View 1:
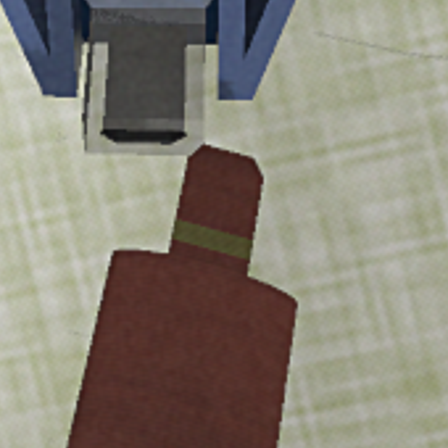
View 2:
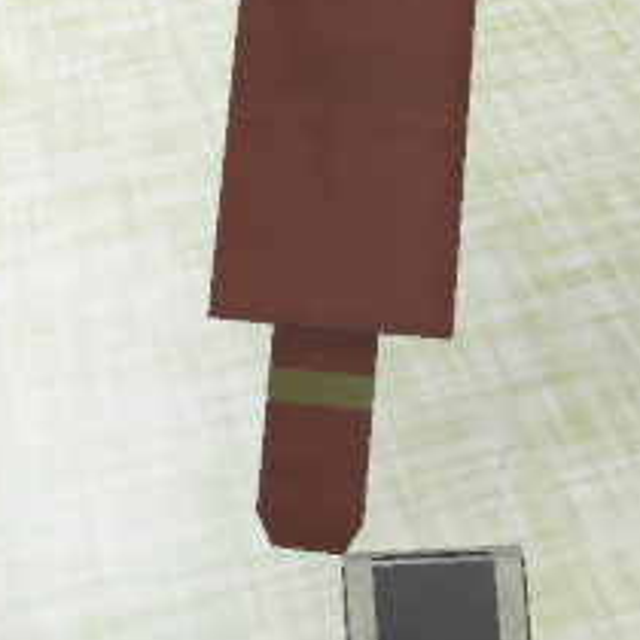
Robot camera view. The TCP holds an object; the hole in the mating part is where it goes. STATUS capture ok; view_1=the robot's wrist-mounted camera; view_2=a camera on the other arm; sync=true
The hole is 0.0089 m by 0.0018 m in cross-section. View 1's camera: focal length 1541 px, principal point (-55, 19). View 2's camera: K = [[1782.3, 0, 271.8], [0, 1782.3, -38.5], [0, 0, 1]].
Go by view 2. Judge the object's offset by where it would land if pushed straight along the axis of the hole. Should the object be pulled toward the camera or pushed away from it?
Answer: pulled

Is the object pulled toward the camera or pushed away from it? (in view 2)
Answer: pushed

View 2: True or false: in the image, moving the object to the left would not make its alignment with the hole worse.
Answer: False

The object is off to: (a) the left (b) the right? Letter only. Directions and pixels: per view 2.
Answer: a

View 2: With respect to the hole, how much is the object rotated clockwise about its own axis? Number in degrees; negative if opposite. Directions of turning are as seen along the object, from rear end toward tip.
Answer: +12.8

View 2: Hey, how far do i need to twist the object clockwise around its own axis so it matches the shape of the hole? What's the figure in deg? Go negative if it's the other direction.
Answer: -12.8

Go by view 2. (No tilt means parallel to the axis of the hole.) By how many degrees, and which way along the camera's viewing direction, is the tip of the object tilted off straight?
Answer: 3.9° toward the camera

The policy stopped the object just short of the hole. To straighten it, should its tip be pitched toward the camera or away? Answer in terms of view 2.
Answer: Its tip should be pitched away from the camera.
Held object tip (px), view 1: (227, 152)
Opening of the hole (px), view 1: (143, 137)
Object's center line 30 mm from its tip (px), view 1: (182, 397)
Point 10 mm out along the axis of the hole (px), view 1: (139, 208)
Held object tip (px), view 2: (308, 550)
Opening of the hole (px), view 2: (432, 555)
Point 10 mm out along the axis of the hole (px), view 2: (422, 415)
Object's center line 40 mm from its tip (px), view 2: (353, 26)
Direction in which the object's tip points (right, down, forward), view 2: [-0.09, 0.97, -0.22]
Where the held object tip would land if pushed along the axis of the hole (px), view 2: (309, 557)
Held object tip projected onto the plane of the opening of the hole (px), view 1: (227, 149)

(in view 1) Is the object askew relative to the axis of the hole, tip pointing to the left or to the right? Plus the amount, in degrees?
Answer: Right, 8.4°

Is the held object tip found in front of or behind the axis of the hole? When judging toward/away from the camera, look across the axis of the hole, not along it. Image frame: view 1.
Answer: Behind
